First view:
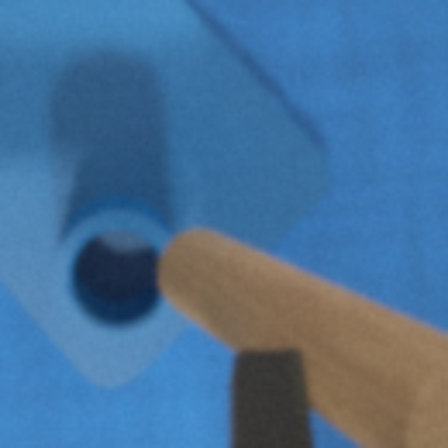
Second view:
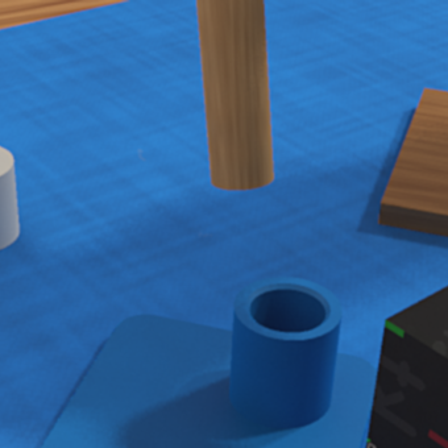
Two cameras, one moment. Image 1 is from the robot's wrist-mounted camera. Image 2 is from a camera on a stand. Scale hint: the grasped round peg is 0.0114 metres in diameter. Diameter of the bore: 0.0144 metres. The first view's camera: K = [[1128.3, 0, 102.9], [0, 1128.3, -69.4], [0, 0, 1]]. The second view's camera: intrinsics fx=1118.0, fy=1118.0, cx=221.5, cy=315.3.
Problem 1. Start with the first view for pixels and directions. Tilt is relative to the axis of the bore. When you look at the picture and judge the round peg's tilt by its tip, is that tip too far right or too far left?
The tip is too far left.

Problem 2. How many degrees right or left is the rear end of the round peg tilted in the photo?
12° right.

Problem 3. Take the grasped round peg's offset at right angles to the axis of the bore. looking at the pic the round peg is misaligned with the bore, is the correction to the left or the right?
to the left

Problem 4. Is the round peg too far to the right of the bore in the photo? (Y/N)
Y

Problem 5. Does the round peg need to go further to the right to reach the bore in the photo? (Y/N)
N

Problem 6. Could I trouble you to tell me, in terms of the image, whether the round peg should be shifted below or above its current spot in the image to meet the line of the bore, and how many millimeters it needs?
Below, 5 mm
